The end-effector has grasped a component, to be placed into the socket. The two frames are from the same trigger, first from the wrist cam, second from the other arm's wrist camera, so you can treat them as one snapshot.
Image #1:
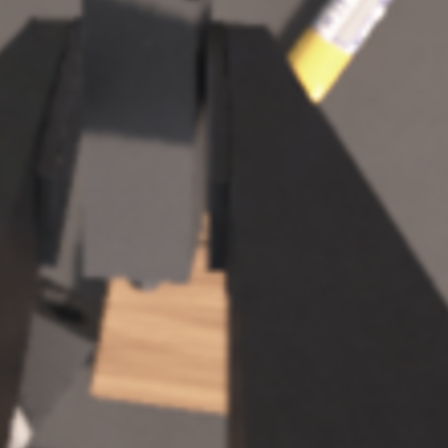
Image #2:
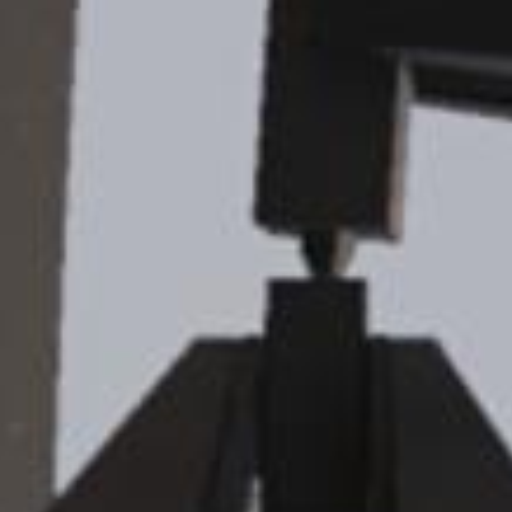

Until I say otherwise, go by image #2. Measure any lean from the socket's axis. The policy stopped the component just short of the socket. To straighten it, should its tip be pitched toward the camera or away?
Its tip should be pitched toward the camera.

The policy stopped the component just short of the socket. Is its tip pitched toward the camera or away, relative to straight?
Its tip is pitched away from the camera.

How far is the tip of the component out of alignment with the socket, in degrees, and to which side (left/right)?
3 degrees, left

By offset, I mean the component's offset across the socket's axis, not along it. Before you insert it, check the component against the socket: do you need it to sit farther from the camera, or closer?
Closer

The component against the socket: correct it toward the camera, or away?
toward the camera
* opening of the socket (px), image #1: [65, 307]
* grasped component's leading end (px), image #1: [145, 285]
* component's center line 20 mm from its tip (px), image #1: [147, 138]
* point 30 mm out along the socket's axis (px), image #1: [189, 115]
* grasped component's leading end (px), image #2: [325, 277]
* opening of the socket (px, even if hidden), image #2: [318, 304]
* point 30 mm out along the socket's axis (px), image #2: [322, 89]
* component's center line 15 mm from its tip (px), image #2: [334, 144]
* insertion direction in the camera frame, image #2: [0.00, 0.79, -0.61]
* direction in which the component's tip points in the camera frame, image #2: [-0.06, 0.99, -0.14]
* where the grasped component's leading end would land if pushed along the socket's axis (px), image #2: [324, 339]
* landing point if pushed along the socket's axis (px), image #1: [111, 334]
